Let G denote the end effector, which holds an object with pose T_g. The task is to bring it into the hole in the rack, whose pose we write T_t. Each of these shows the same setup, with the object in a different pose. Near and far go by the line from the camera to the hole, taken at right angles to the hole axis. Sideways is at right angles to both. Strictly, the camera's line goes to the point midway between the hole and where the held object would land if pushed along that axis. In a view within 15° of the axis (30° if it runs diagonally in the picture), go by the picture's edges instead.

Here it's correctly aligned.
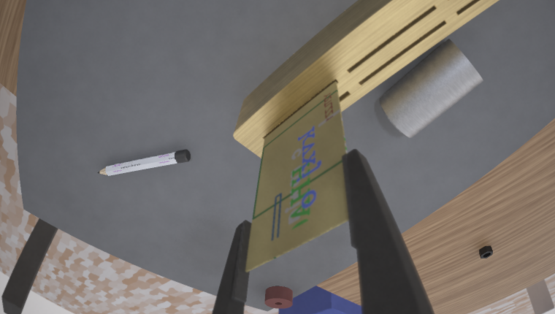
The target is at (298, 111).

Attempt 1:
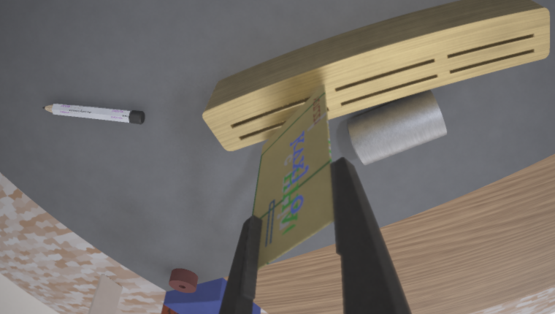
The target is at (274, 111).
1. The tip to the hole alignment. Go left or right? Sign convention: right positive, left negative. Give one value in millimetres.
-10

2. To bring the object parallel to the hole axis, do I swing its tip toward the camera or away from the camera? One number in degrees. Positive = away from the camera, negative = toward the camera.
0

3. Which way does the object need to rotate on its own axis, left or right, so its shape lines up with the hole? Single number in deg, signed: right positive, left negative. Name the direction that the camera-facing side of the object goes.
28

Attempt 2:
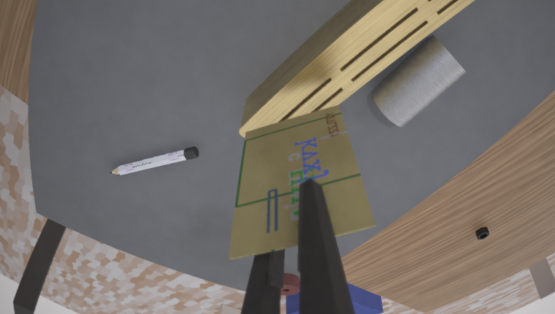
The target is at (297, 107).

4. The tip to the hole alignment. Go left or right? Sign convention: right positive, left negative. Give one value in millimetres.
3

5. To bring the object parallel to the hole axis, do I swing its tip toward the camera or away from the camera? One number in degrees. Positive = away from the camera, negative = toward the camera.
-6

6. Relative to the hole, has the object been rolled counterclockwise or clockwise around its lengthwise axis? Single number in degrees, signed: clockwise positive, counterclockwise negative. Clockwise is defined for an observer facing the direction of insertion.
29

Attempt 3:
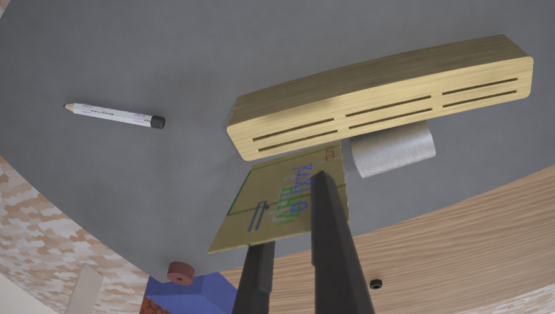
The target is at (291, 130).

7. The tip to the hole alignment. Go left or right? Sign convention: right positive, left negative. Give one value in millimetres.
-3

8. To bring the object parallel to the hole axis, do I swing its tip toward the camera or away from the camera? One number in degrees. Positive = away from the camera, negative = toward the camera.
-20

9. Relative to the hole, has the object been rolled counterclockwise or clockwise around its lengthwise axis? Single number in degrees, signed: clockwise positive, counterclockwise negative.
-1

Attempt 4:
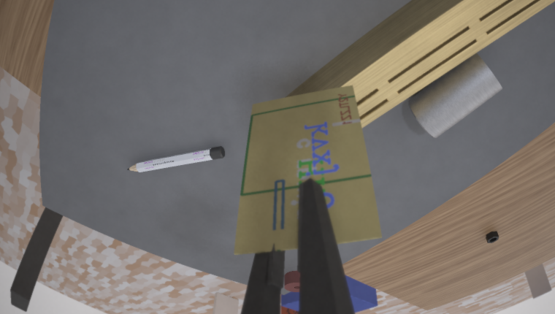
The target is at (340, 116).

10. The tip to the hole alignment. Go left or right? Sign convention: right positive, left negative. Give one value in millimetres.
21

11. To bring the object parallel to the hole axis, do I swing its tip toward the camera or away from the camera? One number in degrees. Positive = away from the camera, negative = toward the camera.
4

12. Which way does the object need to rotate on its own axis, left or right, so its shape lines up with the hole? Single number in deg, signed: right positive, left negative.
-31

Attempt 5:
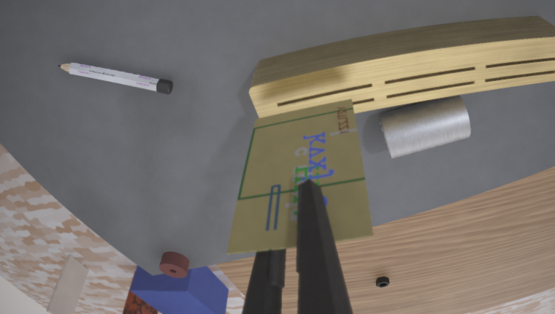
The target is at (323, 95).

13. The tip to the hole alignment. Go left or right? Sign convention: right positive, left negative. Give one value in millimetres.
12

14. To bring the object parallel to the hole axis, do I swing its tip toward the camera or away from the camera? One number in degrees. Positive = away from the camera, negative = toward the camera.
0

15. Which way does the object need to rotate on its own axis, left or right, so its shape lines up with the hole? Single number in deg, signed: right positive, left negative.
0

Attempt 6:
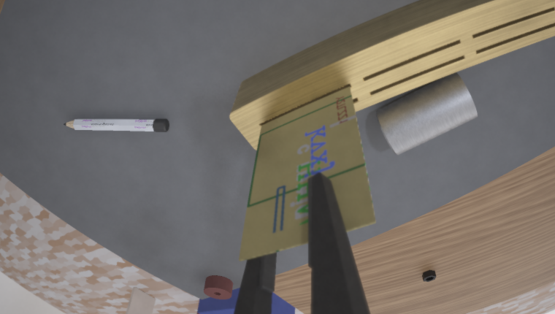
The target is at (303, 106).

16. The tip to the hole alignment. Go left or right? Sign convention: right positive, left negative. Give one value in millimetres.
0

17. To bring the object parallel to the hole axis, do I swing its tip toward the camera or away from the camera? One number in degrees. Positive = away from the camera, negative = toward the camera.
0

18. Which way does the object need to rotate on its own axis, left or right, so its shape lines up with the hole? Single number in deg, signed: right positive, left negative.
0

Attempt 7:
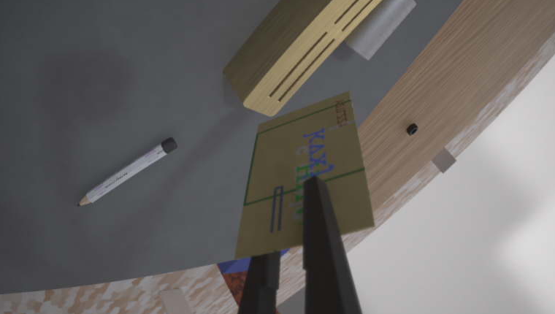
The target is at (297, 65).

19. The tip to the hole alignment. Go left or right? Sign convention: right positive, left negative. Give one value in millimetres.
14

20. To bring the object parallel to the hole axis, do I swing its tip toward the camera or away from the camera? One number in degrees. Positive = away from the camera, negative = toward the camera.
-29

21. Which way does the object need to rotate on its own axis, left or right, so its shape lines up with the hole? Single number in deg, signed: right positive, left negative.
-20
